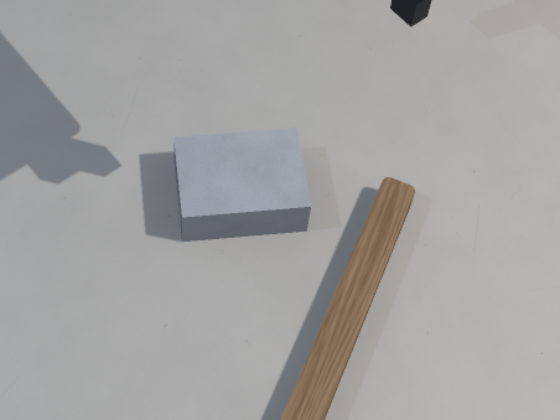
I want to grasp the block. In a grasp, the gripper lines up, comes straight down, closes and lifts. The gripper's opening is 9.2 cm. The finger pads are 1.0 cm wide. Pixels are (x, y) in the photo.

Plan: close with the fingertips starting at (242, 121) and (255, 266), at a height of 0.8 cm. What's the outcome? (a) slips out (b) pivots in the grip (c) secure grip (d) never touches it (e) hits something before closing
c
